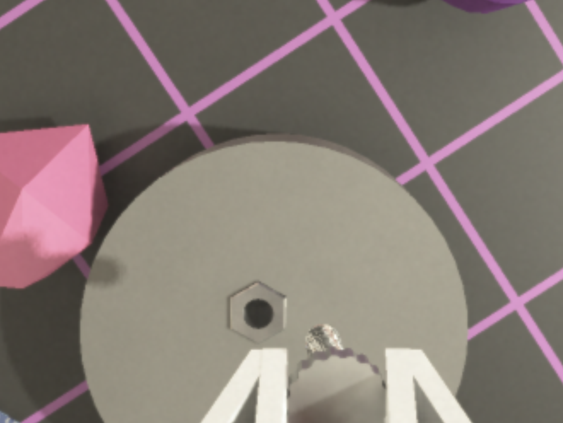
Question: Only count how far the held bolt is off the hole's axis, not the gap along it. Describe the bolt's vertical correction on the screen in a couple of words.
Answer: Move it down
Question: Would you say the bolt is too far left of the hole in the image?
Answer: No
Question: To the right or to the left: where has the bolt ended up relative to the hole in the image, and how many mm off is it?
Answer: To the right, 13.3 mm
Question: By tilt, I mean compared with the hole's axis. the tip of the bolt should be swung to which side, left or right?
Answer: right
